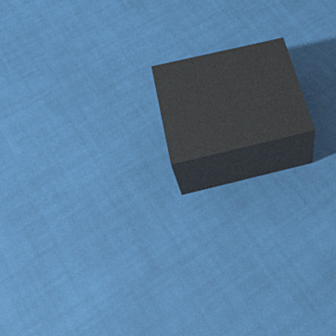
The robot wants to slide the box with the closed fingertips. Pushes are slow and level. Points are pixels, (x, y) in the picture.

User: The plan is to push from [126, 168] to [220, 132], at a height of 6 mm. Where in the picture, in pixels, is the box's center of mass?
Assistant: [233, 115]

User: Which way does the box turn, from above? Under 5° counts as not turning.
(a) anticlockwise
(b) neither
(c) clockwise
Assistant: b
